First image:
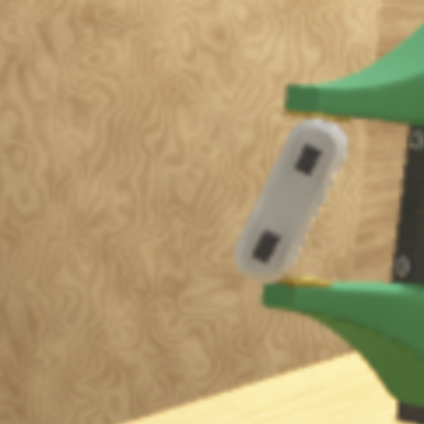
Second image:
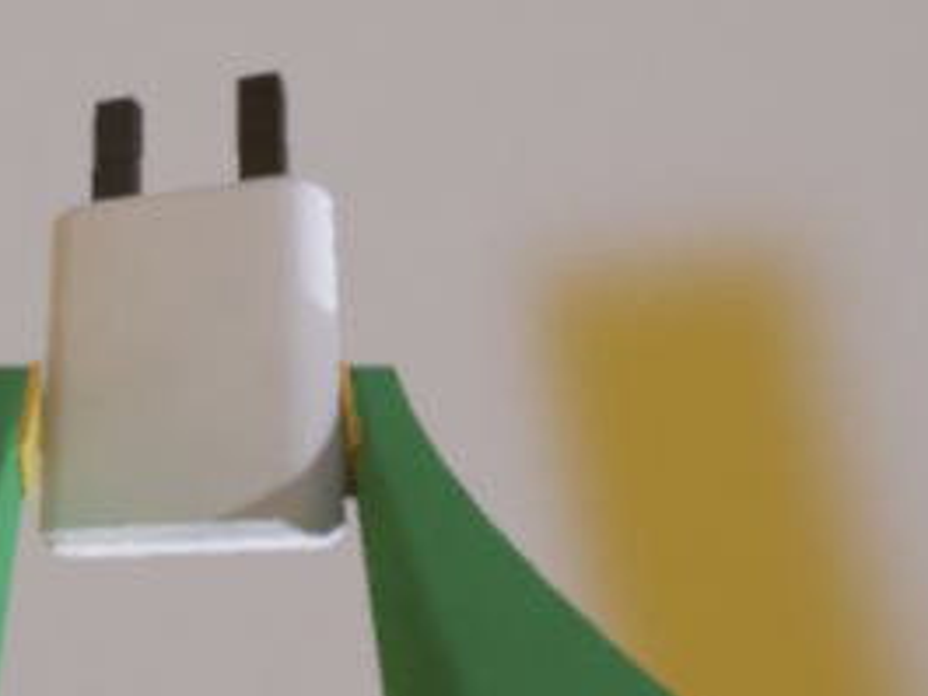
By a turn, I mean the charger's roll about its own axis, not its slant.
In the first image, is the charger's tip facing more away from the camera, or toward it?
toward
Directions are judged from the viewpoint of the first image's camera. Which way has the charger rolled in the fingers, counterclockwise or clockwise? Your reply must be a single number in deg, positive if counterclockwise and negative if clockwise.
-19.1
